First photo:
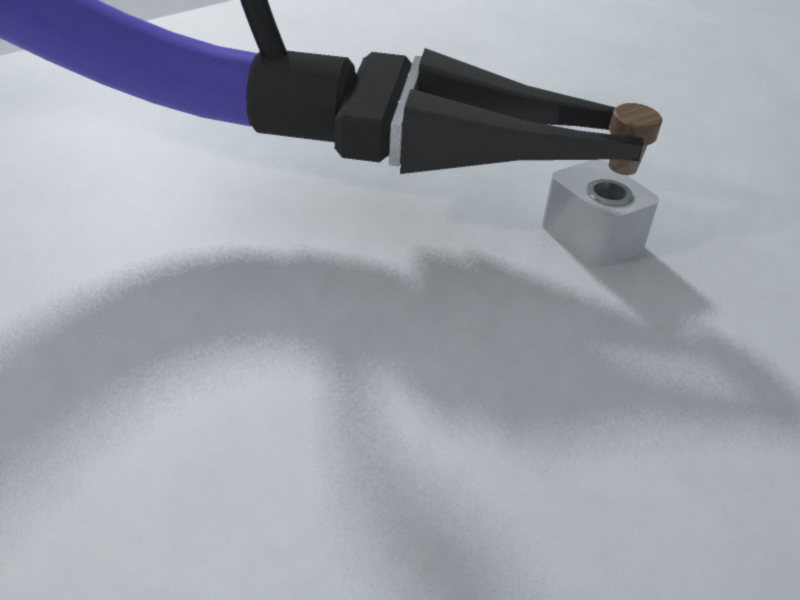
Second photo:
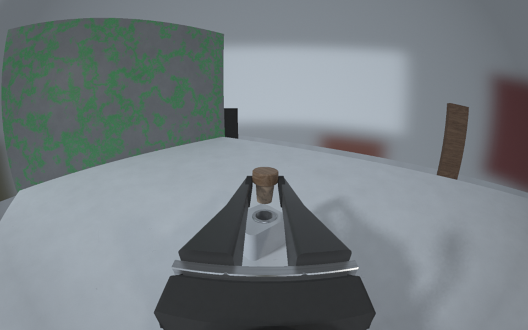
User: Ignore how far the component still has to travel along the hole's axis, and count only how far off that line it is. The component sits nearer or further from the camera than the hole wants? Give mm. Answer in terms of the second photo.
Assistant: Further, 3.5 mm.
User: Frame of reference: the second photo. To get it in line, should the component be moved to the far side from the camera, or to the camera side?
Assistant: To the camera side, 3.5 mm.
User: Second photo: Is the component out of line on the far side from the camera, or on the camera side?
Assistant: On the far side from the camera, 3.5 mm.
